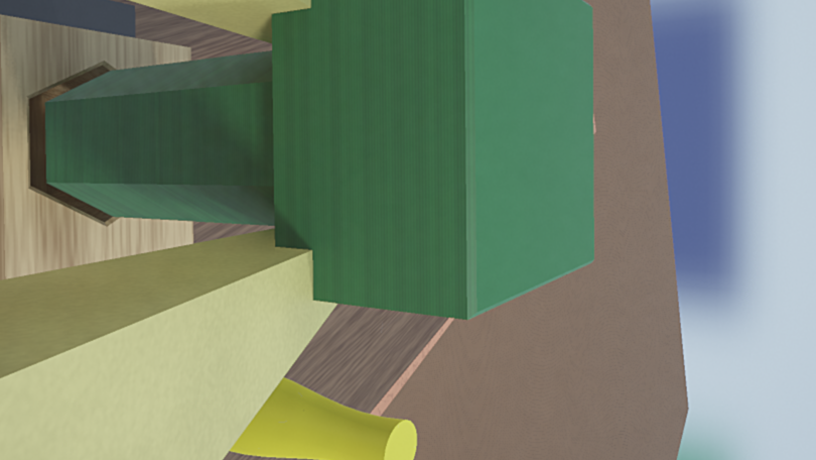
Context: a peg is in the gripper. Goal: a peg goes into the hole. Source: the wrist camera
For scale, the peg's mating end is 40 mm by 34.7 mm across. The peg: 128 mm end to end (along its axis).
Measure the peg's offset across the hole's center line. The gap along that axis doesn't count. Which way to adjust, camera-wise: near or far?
Near.

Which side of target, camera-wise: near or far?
Far.

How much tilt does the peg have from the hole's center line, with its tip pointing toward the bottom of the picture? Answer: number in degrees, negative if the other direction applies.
0

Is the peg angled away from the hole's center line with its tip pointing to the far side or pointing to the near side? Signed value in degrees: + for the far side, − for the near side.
0
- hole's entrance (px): [105, 143]
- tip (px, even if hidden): [110, 143]
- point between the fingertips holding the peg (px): [339, 137]
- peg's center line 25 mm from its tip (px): [169, 141]
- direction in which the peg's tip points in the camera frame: [-0.88, 0.00, 0.48]
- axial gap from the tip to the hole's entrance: 0 mm
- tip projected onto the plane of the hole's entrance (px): [109, 143]
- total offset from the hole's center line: 1 mm
